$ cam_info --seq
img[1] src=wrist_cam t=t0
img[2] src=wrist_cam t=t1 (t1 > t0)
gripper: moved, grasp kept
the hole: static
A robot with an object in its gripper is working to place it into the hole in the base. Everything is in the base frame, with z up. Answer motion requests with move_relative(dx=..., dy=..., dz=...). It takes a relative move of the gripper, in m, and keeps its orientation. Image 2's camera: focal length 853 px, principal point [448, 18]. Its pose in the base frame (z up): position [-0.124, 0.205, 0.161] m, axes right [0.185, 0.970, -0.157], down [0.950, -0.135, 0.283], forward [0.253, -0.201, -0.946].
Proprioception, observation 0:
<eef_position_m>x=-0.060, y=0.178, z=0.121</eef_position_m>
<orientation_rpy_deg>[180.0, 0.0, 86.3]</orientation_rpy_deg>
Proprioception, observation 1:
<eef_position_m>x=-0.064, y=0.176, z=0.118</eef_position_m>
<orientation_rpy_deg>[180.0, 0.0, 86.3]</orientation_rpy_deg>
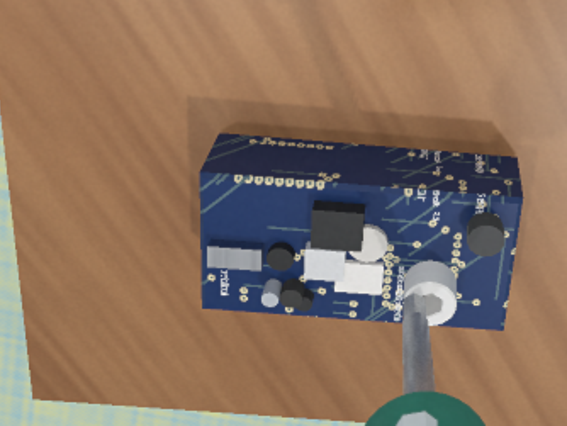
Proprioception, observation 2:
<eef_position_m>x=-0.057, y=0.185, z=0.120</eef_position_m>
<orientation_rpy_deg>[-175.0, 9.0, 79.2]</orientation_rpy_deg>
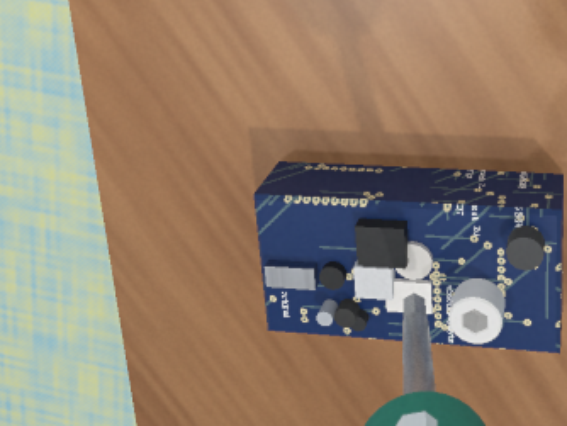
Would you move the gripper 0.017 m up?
move_relative(dx=0.000, dy=0.000, dz=0.017)
